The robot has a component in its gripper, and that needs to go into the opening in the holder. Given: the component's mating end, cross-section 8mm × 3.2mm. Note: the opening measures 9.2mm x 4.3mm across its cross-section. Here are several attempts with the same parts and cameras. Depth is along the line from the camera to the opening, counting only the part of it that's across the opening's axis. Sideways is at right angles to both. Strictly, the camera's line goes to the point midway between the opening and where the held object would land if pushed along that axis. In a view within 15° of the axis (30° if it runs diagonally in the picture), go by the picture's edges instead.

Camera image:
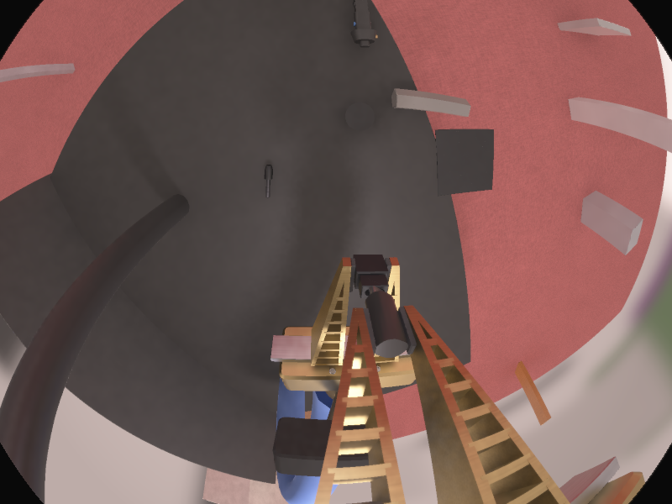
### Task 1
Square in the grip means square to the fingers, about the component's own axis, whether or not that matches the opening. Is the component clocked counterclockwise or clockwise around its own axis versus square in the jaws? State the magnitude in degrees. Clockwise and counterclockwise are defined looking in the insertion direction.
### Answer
Clockwise, 32°

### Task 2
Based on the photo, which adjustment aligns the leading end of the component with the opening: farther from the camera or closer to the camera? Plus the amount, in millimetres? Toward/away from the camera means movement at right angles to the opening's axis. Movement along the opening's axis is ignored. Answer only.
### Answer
Farther, 1.1 mm

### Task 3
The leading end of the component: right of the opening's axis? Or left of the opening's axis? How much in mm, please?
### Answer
Right, 1.0 mm
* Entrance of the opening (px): (374, 292)
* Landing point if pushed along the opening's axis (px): (376, 290)
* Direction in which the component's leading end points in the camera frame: [-0.05, -0.53, 0.85]

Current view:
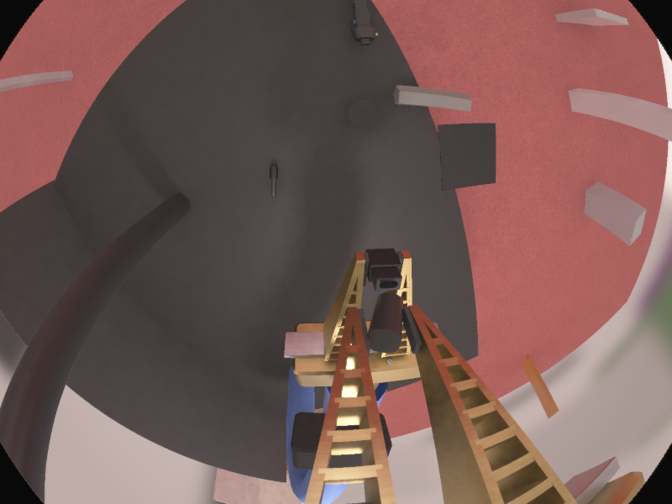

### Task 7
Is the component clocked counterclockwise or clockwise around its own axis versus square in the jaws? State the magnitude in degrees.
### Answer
Clockwise, 2°

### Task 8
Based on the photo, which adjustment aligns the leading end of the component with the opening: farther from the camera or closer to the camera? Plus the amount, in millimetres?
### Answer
Closer, 2.5 mm

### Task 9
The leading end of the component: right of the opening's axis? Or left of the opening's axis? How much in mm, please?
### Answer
Left, 0.9 mm
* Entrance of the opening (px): (388, 284)
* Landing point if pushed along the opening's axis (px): (388, 289)
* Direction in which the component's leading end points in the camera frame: [0.26, -0.34, 0.90]

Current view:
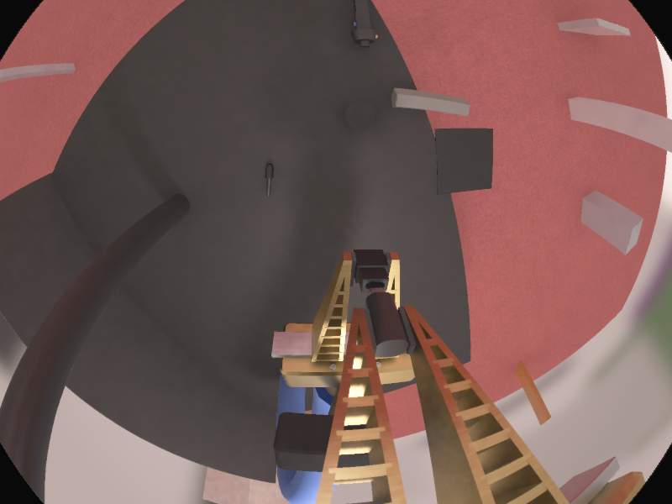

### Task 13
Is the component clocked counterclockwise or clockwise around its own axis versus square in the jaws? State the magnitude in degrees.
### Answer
0°

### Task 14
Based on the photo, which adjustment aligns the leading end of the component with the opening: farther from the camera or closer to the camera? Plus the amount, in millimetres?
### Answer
0.0 mm

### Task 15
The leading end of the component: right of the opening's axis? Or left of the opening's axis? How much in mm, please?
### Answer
0.0 mm
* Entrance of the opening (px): (375, 285)
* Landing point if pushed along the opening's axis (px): (375, 285)
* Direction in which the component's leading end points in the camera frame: [-0.05, -0.53, 0.85]

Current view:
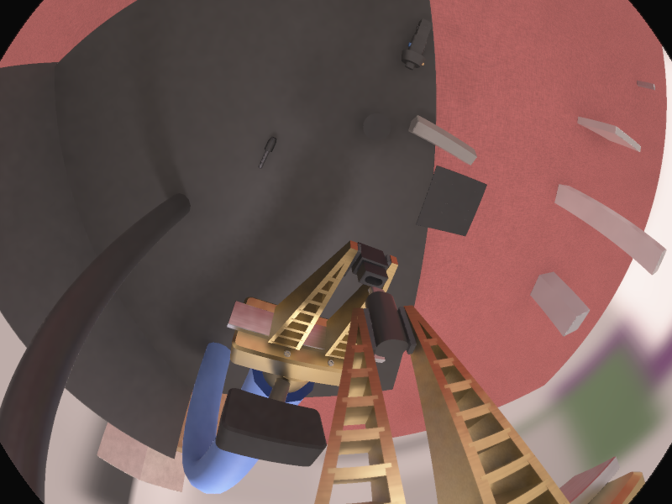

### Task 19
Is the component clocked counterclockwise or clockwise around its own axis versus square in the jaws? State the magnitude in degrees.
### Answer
Clockwise, 22°

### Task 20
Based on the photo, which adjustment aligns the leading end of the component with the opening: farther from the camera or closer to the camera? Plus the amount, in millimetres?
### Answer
0.0 mm

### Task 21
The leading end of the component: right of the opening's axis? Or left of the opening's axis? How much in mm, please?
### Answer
0.0 mm
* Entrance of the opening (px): (373, 281)
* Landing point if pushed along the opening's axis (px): (373, 281)
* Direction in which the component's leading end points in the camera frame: [-0.05, -0.53, 0.85]

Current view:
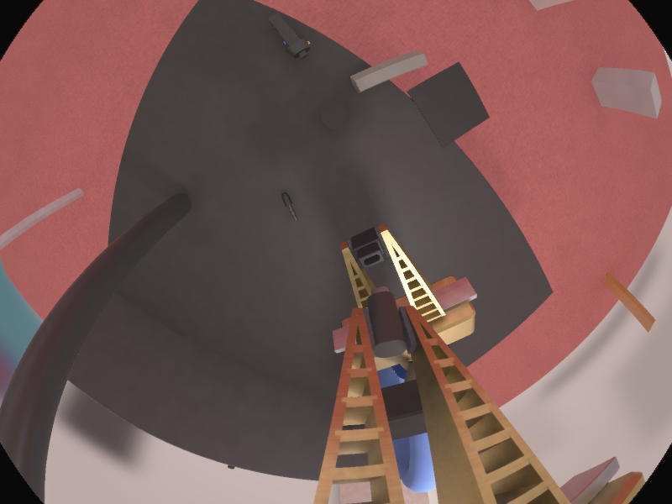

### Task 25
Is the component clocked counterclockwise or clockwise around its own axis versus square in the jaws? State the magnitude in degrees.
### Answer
Counterclockwise, 16°

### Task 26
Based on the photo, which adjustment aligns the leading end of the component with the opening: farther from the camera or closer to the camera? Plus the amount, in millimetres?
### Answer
Closer, 1.2 mm

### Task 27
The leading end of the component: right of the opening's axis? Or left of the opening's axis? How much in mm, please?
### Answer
Left, 0.8 mm
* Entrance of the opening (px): (371, 260)
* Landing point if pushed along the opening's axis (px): (370, 262)
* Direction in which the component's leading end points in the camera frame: [0.00, -0.54, 0.84]

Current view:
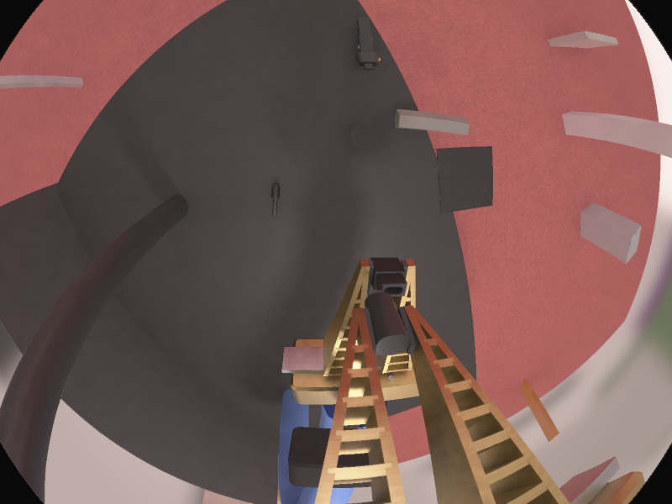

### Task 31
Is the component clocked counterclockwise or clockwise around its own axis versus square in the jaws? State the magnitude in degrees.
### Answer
Counterclockwise, 5°

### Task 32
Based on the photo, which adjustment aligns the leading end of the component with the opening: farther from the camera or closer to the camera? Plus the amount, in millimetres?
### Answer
Farther, 3.6 mm

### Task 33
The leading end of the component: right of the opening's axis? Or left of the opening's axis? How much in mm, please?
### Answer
Left, 8.4 mm
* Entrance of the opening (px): (393, 290)
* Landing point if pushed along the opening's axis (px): (374, 291)
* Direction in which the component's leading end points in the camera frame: [-0.07, -0.44, 0.90]

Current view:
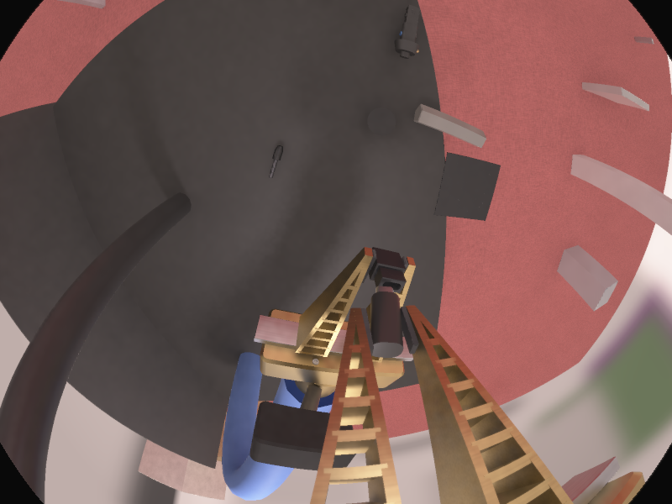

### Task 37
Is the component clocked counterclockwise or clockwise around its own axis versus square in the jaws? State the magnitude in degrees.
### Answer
0°

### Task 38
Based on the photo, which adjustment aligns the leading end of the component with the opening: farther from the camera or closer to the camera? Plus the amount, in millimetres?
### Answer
Farther, 2.4 mm

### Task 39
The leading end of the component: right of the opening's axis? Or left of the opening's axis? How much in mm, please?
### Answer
Left, 3.6 mm
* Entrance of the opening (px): (391, 286)
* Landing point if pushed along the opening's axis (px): (383, 284)
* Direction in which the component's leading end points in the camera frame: [0.12, -0.58, 0.81]

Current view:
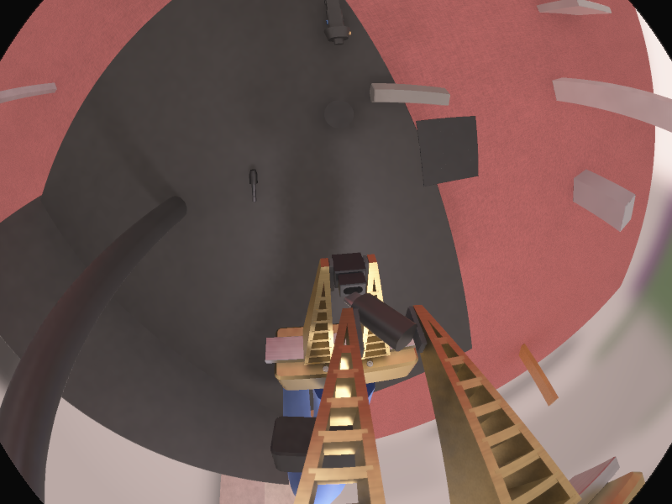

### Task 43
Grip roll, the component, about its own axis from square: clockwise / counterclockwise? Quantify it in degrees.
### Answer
Counterclockwise, 4°

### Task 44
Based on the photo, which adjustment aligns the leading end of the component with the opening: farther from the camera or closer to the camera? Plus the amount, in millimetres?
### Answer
Farther, 2.2 mm

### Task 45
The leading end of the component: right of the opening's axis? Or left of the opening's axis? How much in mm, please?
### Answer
Left, 1.8 mm
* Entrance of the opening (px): (353, 290)
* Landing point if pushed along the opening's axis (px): (348, 287)
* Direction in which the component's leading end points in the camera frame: [-0.61, -0.36, 0.71]
